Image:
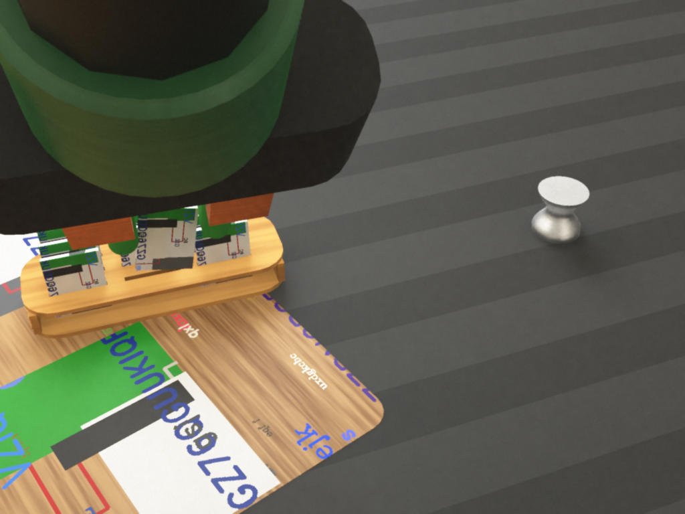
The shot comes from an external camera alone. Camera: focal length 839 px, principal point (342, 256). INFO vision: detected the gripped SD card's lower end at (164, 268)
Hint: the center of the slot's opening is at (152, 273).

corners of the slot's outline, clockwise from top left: (124, 277), (180, 265), (181, 269), (125, 281)
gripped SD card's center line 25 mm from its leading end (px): (167, 221)
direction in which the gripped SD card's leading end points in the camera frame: [-0.18, 0.79, 0.59]
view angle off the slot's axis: 50°
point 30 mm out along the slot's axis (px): (142, 219)
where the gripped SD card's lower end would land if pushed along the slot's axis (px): (166, 281)
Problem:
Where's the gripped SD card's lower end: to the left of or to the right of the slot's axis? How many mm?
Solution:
right, 5.1 mm
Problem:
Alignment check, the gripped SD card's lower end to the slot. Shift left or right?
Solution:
left
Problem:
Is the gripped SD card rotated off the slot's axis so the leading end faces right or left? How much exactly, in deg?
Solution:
left, 11°
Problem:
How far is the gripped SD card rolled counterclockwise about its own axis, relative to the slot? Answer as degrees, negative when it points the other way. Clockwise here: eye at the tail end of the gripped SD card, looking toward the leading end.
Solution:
-2
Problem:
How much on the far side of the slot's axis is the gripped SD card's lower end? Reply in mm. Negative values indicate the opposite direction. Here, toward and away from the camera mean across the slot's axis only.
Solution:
-7.1
